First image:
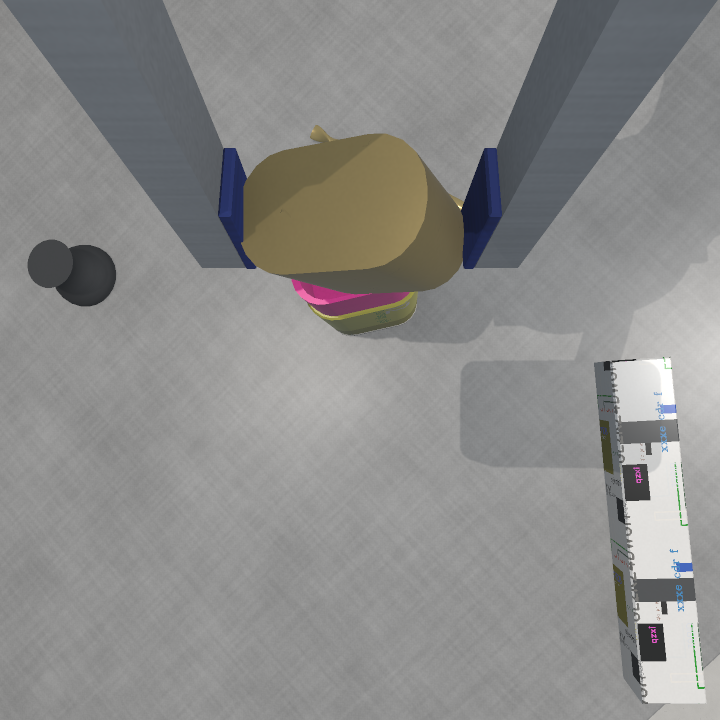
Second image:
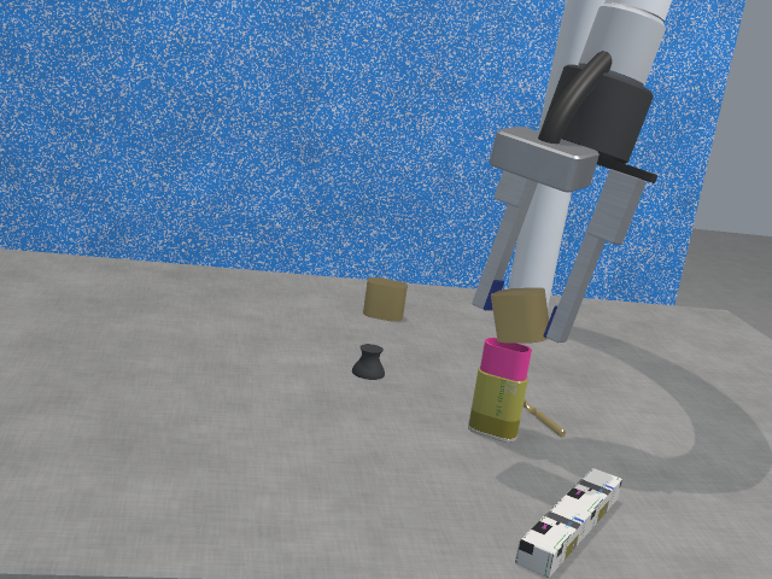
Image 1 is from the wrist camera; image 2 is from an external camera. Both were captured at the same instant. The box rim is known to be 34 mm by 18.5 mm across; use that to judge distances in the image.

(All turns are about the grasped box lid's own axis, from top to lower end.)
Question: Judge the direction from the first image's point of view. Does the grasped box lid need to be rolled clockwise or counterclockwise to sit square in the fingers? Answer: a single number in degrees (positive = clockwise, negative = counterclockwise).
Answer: -0.6
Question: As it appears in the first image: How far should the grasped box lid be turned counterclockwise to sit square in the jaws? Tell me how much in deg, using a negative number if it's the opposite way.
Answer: +0.6
